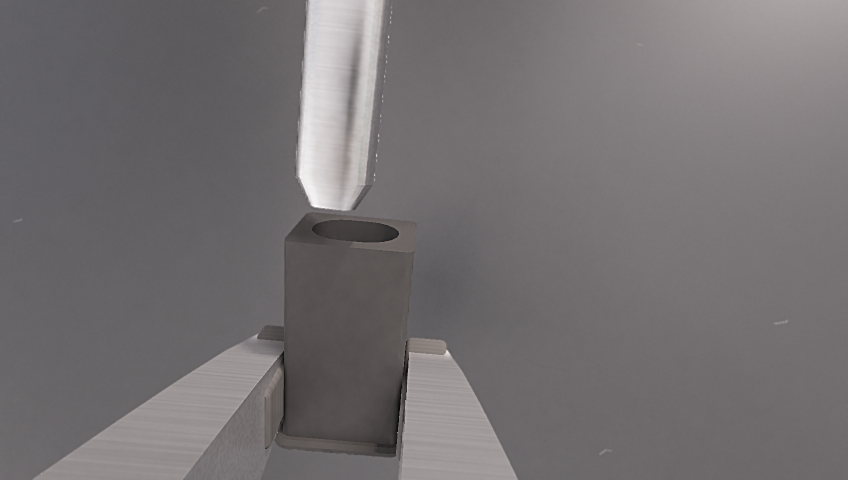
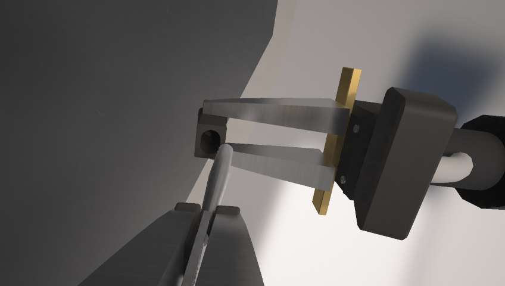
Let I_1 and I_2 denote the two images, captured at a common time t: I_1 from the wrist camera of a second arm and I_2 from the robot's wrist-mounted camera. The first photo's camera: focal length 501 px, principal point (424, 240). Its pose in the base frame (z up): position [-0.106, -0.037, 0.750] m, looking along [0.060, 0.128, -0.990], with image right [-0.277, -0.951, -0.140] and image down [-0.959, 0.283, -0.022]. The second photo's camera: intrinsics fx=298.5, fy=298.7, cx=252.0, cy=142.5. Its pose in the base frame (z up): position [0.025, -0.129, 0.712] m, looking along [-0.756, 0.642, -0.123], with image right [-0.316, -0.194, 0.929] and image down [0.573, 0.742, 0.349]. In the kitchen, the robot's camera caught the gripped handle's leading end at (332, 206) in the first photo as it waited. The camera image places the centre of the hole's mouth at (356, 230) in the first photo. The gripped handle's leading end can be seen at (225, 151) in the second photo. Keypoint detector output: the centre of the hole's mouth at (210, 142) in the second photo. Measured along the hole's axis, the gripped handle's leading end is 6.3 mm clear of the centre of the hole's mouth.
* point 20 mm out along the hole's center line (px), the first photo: (362, 108)
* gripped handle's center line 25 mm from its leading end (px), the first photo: (347, 25)
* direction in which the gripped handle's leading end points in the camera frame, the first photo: [-0.12, 0.97, 0.22]
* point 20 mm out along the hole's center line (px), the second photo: (209, 154)
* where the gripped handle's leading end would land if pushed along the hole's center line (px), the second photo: (225, 147)
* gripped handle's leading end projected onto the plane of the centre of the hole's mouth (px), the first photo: (331, 246)
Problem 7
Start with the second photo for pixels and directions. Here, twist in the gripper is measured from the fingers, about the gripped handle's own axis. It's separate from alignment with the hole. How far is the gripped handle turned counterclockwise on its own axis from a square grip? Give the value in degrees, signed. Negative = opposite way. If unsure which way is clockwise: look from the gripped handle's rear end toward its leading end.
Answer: -9
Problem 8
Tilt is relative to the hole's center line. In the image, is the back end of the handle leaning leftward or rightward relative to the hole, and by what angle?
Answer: Leftward, 6°
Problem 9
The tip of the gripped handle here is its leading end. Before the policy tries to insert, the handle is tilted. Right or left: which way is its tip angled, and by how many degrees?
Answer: Right, 6 degrees
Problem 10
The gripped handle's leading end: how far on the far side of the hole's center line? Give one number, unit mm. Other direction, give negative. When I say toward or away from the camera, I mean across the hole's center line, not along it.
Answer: 3
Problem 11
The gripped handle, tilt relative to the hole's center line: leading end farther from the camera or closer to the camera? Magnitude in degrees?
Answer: farther, 2 deg
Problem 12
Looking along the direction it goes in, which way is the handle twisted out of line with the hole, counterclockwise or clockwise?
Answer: It's twisted 5° clockwise out of line.
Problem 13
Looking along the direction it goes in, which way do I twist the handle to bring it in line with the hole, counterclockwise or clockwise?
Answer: Twist it 5° counterclockwise.
